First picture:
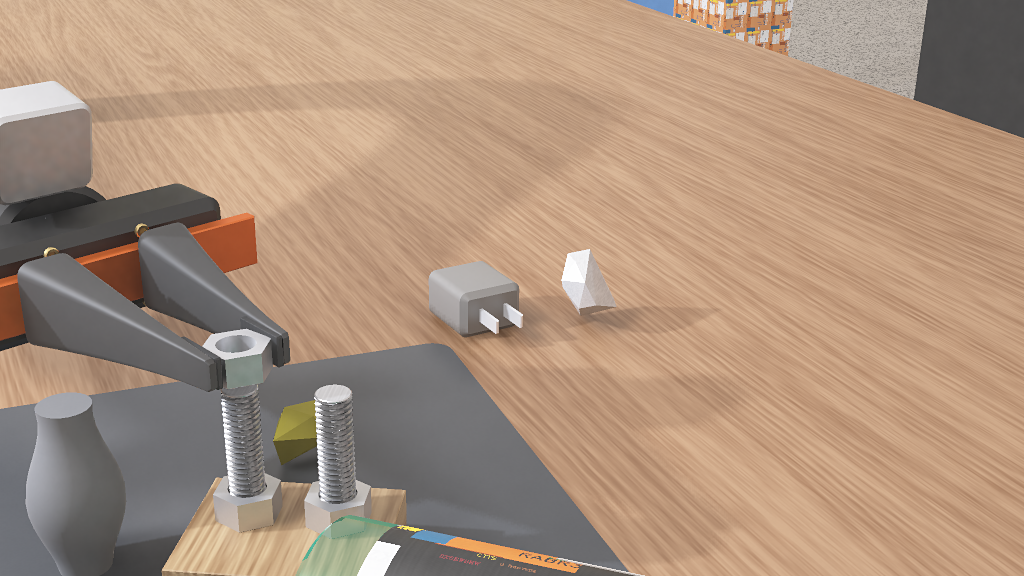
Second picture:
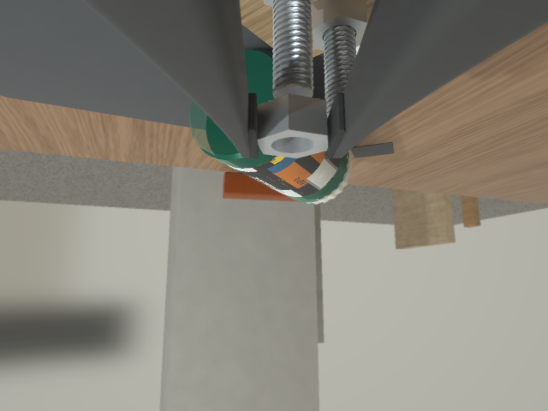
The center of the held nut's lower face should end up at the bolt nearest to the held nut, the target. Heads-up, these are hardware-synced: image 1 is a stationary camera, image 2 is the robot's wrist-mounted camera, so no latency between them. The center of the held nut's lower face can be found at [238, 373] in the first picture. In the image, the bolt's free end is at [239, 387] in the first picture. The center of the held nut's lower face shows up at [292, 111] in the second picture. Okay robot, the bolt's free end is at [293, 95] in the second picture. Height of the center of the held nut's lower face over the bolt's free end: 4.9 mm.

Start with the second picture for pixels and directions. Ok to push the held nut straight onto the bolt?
Yes. It's lined up and straight, so slide it straight on.
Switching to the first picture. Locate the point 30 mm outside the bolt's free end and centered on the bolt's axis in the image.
[232, 299]
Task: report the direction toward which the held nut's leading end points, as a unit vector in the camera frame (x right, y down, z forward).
[-0.02, 0.92, 0.40]
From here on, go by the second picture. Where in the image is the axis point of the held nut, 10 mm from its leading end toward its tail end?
[293, 144]
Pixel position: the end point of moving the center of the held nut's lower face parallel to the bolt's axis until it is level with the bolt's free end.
[292, 96]
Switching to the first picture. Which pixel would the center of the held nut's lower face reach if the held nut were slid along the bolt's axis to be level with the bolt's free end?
[239, 387]
